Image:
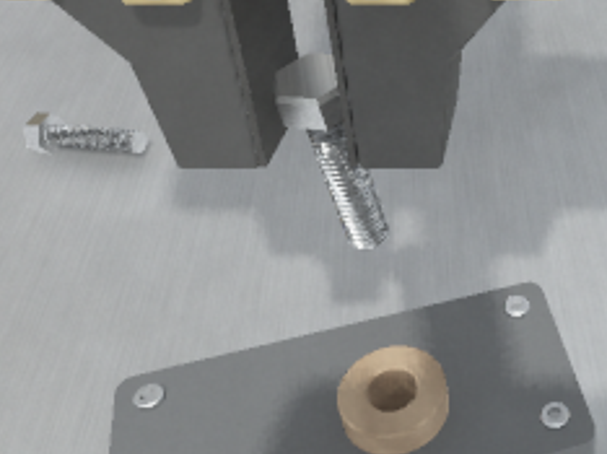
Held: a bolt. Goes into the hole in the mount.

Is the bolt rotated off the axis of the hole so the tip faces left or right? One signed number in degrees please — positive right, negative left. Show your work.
Tip at (369, 235)
20 mm back along its center line: (331, 129)
If it were straight, that would be at (345, 123)
The difference has a component of 14.3 px left
At about 8.27 px/mm, that's 14.3 / 8.27 = 1.7 mm
Its upper end leans asin(1.7 / 20) = 5° that way, so its tip points right
Answer: 5
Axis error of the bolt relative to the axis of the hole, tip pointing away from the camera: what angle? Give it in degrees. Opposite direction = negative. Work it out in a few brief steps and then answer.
If it were straight, the bolt would be seen about 46° from end-on
It's seen about 44° from end-on
Its upper end leans 46 - 44 = 2° towards the camera, so its tip points away from the camera
Answer: 2
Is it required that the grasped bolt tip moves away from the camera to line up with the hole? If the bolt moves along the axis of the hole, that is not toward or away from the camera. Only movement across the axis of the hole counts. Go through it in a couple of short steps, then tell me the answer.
Tip at (369, 235), hole at (391, 388)
Gap along the axis ≈ 24.7 mm
Pushed straight in, it lands at (392, 343)
Its miss has a component of 42.8 px away from the camera
Scale that way ≈ 5.2 px/mm
Offset = 42.8 / 5.2 = 8.2 mm
Answer: no
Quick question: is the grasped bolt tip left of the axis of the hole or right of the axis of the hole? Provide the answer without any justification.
right
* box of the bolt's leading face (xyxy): [348, 219, 389, 250]
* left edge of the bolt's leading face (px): (348, 241)
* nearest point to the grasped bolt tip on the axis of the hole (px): (367, 279)
